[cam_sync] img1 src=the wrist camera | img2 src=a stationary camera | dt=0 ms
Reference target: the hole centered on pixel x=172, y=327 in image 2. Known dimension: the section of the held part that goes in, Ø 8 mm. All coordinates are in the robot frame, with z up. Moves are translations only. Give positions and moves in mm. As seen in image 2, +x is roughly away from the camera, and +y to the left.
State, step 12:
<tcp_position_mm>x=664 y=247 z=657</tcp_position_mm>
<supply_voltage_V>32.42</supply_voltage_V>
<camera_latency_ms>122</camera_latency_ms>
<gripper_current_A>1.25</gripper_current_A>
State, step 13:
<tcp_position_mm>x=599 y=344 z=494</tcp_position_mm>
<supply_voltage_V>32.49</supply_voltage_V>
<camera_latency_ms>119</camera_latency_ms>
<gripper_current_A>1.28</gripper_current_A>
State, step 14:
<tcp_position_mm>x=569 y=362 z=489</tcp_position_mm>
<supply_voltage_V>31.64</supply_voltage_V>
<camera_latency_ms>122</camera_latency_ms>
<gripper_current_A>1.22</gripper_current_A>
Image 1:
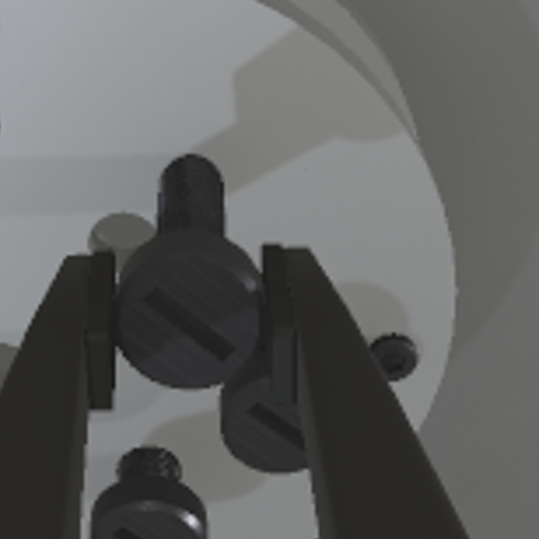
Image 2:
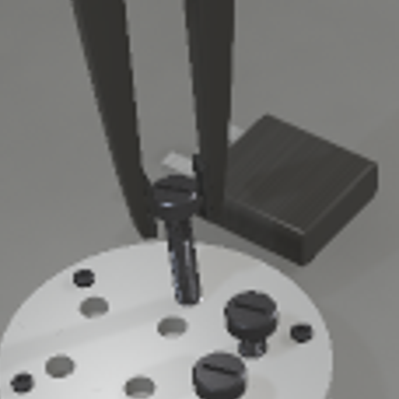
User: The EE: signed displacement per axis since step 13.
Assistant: x=-30 y=18 z=-5
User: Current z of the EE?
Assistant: 489 mm
